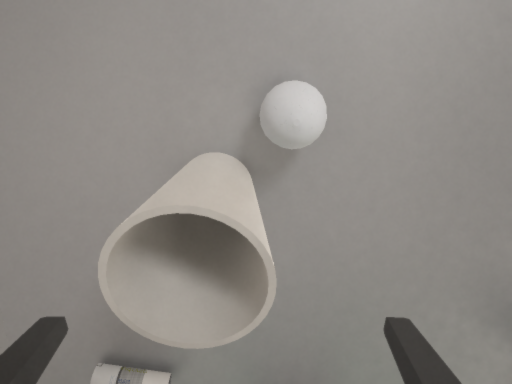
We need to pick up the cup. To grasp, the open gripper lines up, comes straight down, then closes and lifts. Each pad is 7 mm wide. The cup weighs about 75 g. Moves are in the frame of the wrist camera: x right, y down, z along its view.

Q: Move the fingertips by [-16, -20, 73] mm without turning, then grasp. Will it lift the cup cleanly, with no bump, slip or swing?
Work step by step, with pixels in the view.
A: Open fingertips: [115, 232] and [303, 233]
Their height above the table: 69 mm
Way in: clear.
The fingers overlap it by 40 mm from their tips.
Width at the pads: 76 mm
Once gripped, the pads press on it head-on.
Weight: about 75 g
Center of mass: [206, 221], 5 mm horizontally from the middle of where it's gripped
The pads can hold that.
Answer: Yes
